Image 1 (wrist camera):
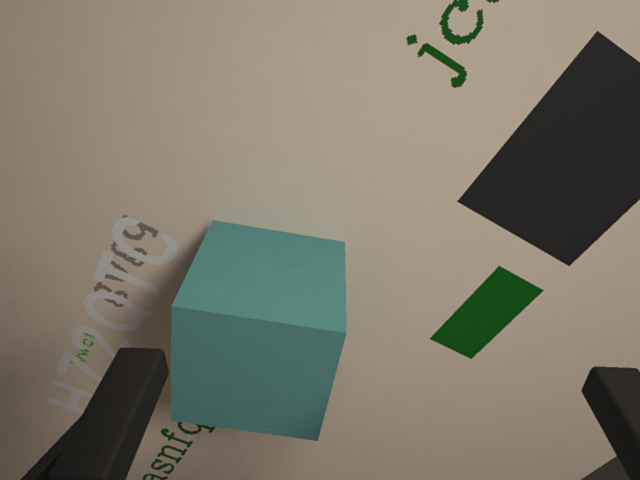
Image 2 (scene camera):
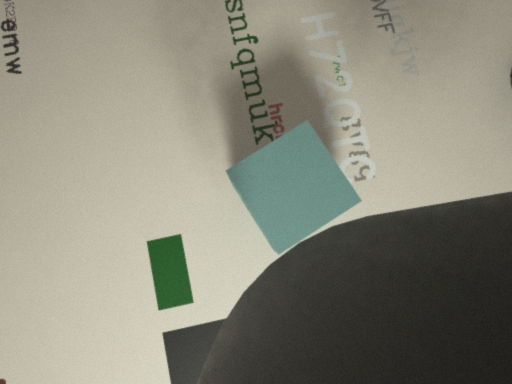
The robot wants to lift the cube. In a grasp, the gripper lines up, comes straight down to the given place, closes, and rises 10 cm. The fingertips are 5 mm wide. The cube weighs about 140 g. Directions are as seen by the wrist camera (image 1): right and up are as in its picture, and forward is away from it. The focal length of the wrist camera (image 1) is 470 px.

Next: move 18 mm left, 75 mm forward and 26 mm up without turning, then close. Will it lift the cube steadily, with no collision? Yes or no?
No

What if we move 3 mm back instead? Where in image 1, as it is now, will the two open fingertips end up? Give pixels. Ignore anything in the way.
(162, 364) and (594, 382)

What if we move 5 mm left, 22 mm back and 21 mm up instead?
(94, 264) and (631, 284)

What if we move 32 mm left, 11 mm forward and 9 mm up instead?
(42, 312) and (416, 326)

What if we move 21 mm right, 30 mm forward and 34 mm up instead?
(280, 208) and (600, 219)
